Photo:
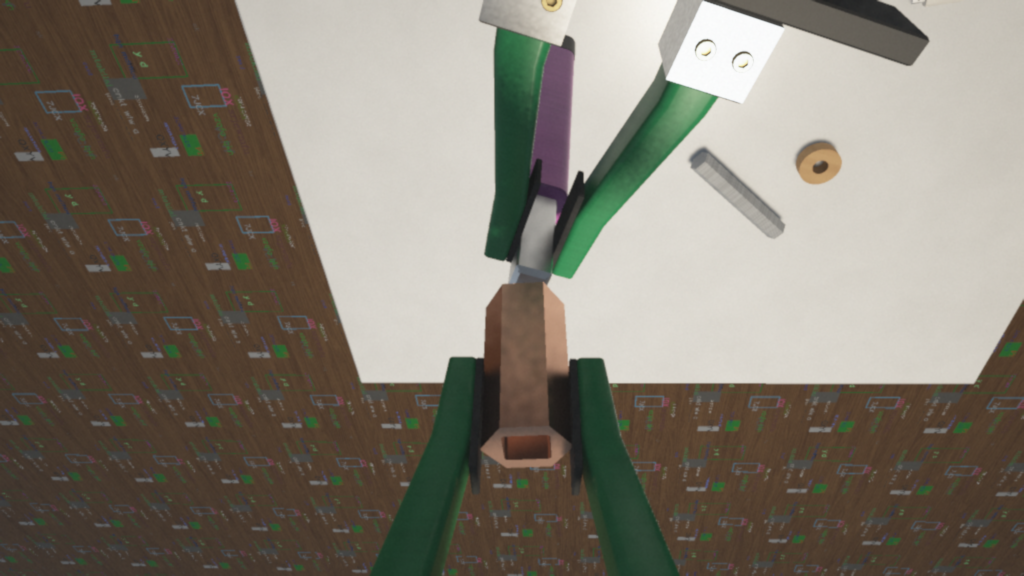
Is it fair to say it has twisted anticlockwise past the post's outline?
Yes

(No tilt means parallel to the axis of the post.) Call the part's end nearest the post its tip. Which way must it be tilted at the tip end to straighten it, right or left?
right

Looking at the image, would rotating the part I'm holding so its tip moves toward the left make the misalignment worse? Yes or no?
Yes

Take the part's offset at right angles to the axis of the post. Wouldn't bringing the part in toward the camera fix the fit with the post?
No

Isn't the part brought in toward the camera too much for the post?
Yes

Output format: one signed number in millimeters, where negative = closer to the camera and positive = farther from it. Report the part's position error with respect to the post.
-1
